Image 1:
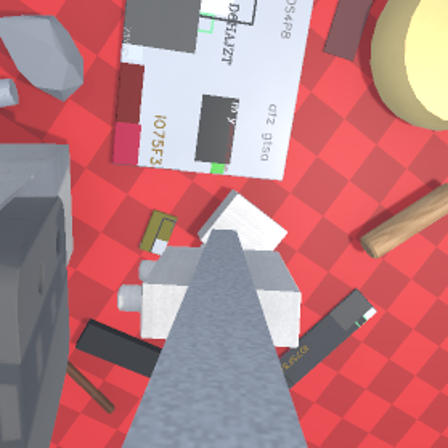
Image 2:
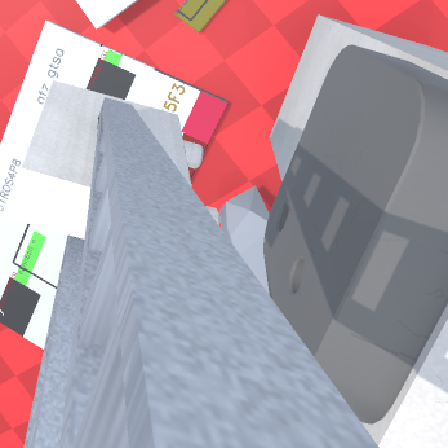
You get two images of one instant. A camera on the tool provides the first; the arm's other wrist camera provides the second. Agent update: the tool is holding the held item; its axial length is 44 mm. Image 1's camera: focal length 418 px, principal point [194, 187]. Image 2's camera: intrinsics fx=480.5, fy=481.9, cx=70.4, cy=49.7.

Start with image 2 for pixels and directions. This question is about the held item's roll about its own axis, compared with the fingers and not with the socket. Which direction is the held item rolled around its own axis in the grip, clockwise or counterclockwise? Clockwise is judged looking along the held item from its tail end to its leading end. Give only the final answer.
clockwise
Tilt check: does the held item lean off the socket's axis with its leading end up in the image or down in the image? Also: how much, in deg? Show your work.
Leading end at [206, 187]
30 mm back along its center line: [88, 154]
If it were straight, that would be at [93, 143]
The difference has a component of 12.3 px down in the image
At about 4.02 px/mm, that's 12.3 / 4.02 = 3.1 mm
Its tail end leans asin(3.1 / 30) = 6° that way, so its leading end points up in the image
Answer: up, 6°
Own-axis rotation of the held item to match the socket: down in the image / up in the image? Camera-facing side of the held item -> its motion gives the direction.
up
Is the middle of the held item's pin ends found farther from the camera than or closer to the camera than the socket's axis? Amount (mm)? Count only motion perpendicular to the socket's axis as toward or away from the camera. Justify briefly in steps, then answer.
Image 2: leading end at [206, 187], socket at [288, 243]
Image 1: leading end at [131, 282], socket at [51, 258]
Let g be the gap along the axis, d the offset away from image 2's camera, and s the offset downward in image 2
s ≈ -5.2 mm
In image 2 it looks 20.2 mm out along the axis: 0.97 g + 0.26 d + 0.01 s = 20.2
In image 1 it looks 7.4 mm across the axis (down is positive): -0.73 d - 0.69 s = 7.4
Solving: g = 22.3 mm, d = -5.2 mm
Answer: closer, 5.2 mm
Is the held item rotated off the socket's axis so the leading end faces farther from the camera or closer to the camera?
farther
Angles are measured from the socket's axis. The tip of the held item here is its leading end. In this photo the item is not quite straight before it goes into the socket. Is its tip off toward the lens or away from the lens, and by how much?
Away from the lens, 12°
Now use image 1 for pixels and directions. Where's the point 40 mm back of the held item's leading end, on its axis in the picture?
[271, 290]
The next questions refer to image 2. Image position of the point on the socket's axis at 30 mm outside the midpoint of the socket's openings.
[169, 195]
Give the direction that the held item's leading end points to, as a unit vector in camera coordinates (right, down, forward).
[0.96, 0.26, -0.02]
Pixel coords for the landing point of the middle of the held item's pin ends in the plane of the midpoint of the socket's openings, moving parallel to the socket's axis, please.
[300, 224]
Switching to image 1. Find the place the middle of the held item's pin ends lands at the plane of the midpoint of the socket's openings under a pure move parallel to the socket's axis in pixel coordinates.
[50, 285]
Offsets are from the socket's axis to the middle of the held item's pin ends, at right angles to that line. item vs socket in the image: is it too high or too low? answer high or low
low
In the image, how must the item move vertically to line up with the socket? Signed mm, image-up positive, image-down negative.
+7.4 mm
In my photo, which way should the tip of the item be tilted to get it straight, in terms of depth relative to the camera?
Toward the camera
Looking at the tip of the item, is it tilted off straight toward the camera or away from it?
Away
